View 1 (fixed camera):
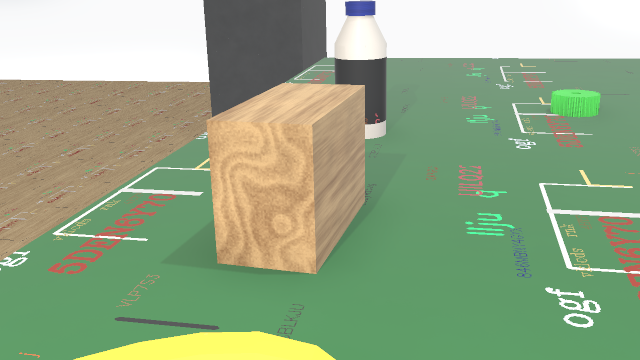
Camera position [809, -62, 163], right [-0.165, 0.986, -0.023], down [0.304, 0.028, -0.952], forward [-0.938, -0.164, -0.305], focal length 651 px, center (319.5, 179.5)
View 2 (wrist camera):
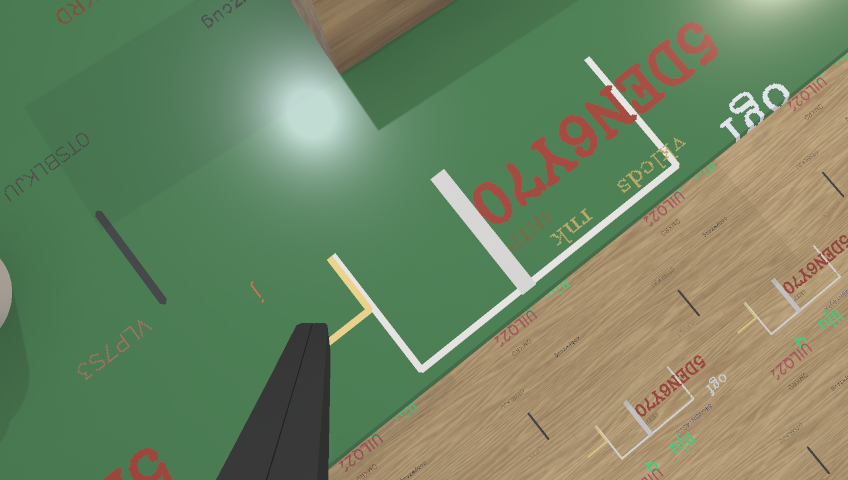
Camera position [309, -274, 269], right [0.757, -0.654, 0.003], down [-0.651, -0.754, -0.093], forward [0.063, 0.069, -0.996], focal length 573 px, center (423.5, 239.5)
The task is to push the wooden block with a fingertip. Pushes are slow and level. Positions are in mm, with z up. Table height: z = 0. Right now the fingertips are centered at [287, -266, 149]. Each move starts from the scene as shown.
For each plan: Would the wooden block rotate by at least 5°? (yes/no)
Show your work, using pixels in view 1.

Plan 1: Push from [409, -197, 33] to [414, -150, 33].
Center of mass: [297, 166]
Path: [224, 176] to [290, 181]
Looking along the push, its line passes 1 mm right of the center of mass.
That leaves almost no lever to turn it.
Answer: no

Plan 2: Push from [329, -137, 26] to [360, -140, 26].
Center of mass: [297, 166]
Path: [330, 157] to [319, 168]
The line of the push goes through the center of mass.
That leaves almost no lever to turn it.
Answer: no
